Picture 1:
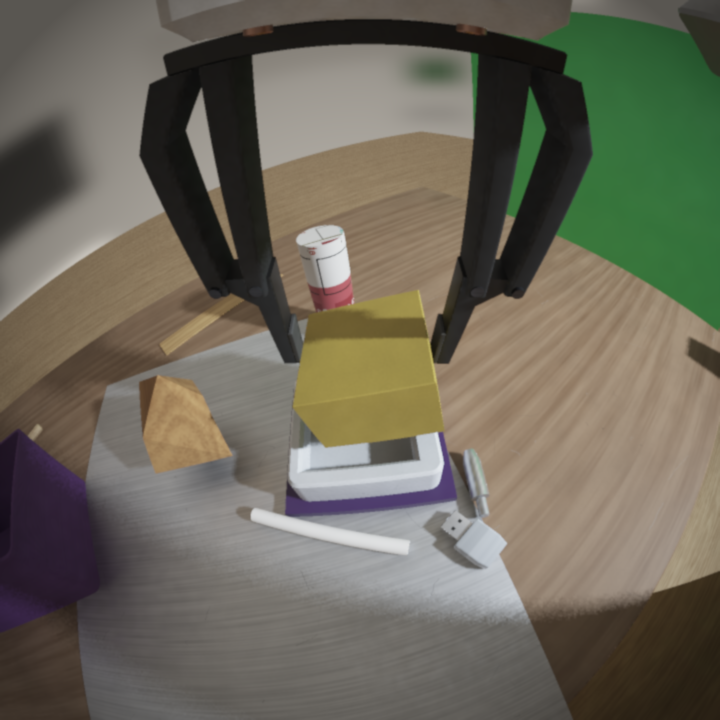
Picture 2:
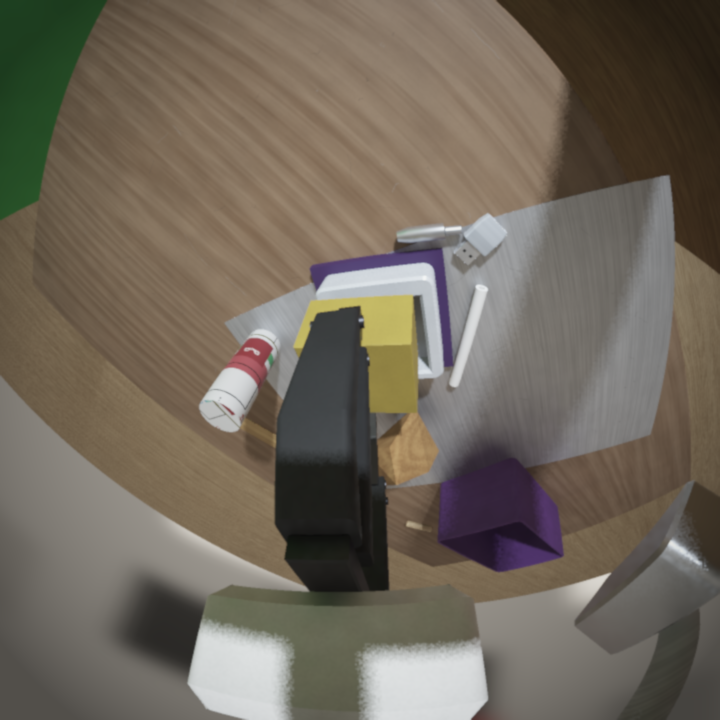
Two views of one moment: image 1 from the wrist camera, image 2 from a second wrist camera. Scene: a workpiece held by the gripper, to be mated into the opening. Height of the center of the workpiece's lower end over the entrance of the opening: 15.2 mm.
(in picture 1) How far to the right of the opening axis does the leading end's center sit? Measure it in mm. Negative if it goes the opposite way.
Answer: 15.8
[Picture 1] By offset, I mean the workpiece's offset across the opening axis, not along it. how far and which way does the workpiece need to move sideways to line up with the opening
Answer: 15.8 mm left
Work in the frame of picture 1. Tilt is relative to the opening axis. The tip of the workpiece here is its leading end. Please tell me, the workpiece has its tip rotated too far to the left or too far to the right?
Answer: Too far to the right.
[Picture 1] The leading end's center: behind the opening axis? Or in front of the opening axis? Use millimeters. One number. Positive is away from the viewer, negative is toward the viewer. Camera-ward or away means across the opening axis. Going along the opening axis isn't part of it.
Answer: 1.8
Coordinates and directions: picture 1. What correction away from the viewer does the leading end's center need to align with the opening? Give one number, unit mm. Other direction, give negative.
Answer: -1.8
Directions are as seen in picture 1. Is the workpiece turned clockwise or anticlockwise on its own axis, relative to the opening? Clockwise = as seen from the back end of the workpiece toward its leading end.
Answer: Clockwise
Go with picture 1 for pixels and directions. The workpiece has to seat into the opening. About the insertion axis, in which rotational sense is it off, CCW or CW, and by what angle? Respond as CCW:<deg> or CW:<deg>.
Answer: CW:4
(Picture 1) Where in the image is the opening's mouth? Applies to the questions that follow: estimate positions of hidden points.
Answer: [355, 417]
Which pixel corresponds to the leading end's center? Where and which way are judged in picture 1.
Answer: [381, 392]
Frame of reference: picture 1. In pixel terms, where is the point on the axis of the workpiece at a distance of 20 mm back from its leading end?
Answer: [371, 366]
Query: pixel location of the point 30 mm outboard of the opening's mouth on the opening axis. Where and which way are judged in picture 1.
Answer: [346, 381]
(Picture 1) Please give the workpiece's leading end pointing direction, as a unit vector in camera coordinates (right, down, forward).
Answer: [0.28, 0.65, 0.71]
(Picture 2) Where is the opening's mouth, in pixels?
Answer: [381, 340]
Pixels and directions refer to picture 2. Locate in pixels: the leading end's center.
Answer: [368, 334]
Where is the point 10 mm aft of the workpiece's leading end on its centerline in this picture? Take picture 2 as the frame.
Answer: [366, 346]
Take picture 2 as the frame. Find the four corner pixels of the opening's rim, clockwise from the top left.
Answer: [329, 307], [419, 297], [429, 371], [350, 375]
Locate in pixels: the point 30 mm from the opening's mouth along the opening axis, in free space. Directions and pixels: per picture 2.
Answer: [374, 370]
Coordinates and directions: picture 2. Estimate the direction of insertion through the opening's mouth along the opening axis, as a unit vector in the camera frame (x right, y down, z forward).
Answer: [0.18, -0.62, 0.76]
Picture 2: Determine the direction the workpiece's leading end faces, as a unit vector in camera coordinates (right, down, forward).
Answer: [0.13, -0.75, 0.65]
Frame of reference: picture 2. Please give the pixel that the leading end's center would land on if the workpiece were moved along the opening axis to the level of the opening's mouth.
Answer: [372, 320]
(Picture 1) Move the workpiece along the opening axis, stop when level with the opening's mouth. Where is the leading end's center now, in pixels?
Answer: [383, 409]
